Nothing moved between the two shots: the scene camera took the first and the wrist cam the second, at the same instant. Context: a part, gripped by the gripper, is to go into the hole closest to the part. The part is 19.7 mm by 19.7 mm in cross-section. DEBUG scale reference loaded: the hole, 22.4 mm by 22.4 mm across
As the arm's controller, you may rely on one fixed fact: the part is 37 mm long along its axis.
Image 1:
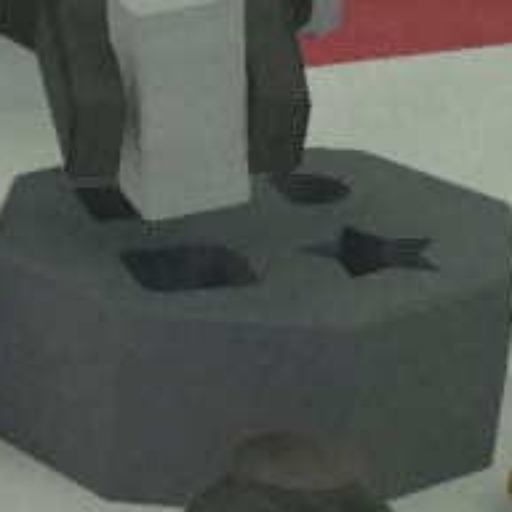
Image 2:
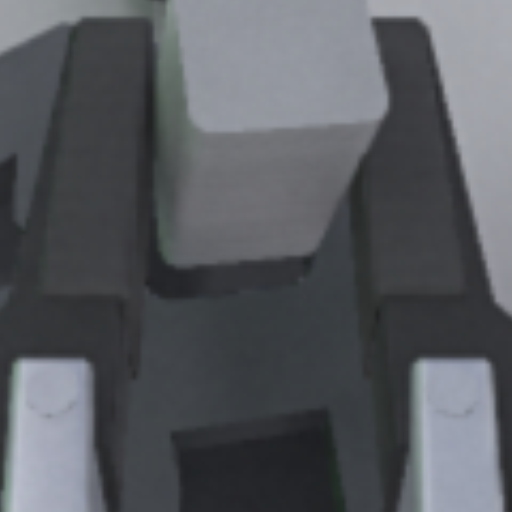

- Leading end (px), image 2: (232, 184)
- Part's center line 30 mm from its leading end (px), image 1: (175, 30)
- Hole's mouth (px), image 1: (189, 266)
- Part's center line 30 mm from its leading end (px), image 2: (267, 71)

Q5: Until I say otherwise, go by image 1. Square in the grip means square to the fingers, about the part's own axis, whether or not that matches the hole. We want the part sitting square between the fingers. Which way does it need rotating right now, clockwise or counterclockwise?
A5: It needs rotating clockwise, by 8°.

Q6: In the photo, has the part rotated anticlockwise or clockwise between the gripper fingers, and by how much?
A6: It has rotated 8° anticlockwise between the fingers.
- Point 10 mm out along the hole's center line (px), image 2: (219, 183)
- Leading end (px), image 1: (184, 192)
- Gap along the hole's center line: 0.014 m
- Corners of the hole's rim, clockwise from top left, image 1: (113, 250), (228, 241), (268, 283), (148, 292)

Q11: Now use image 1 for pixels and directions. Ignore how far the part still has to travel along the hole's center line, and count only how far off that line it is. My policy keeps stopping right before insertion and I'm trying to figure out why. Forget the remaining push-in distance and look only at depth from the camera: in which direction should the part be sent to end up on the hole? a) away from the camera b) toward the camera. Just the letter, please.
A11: b

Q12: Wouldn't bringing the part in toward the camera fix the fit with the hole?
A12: Yes

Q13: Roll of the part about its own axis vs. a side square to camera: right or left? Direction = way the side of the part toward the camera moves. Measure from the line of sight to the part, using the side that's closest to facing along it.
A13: Right

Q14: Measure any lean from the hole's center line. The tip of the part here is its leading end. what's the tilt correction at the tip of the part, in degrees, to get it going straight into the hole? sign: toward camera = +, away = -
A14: +4°

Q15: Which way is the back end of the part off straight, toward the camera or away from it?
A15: Toward the camera, by 4°.
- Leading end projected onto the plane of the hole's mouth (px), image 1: (178, 263)

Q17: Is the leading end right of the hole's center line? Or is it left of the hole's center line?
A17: Left
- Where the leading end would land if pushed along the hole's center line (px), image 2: (233, 220)
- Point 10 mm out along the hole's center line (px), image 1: (193, 214)
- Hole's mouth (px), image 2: (220, 209)

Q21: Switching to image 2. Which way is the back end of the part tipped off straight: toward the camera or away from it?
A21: The back end is tipped away from the camera.

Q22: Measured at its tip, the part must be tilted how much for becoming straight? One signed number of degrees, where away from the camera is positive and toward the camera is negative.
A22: +2°

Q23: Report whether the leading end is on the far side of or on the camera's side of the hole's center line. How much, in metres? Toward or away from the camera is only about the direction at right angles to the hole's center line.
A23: Camera's side, 0.002 m

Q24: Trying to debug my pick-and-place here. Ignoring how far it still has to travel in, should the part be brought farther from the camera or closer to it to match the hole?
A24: Farther
